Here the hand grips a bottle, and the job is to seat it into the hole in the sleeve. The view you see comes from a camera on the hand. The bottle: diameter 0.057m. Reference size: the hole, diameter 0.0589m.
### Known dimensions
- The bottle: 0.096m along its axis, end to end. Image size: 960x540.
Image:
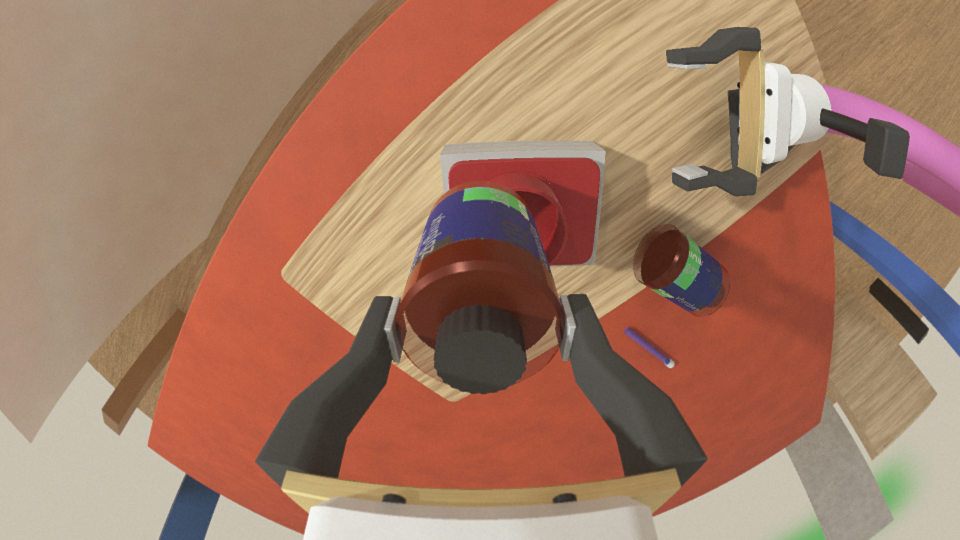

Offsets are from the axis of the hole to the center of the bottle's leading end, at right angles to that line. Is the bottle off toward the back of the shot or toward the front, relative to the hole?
Toward the front
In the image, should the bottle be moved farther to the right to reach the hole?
Yes
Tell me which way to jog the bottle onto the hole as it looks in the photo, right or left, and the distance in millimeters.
Right, 21.2 millimeters
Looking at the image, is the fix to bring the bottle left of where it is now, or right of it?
The fix is to bring it right.
